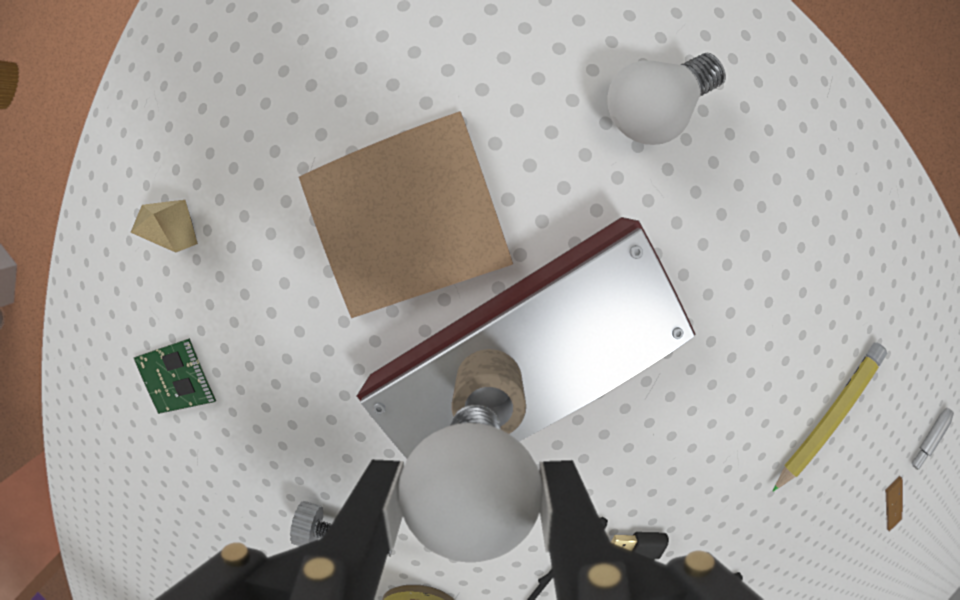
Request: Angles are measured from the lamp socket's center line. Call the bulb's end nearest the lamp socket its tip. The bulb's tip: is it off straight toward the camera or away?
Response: Away, by 3°.
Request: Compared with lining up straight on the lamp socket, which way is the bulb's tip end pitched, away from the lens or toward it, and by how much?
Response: Away from the lens, 3°
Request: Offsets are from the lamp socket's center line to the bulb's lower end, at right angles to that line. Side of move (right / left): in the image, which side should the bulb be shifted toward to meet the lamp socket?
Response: Right
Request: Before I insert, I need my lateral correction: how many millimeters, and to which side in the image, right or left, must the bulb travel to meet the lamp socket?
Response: 4 mm, right
